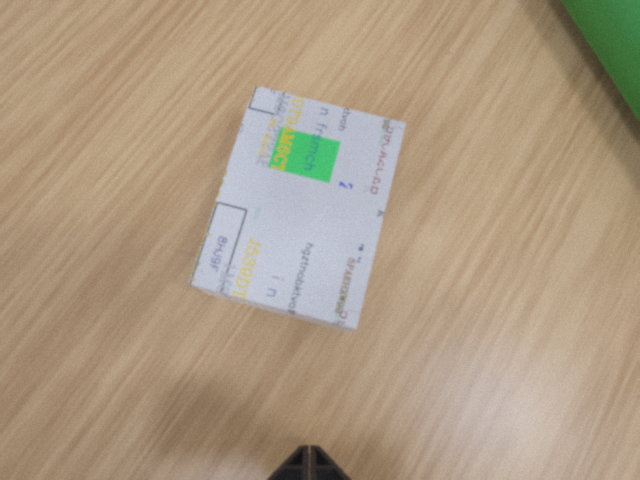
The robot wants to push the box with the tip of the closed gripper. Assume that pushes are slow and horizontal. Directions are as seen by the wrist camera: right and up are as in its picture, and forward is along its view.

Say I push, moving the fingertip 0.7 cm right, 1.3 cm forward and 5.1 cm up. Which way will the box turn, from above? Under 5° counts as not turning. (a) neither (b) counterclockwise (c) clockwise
b

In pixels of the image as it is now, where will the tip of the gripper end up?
(332, 282)

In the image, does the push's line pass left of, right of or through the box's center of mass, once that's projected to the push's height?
Right of it
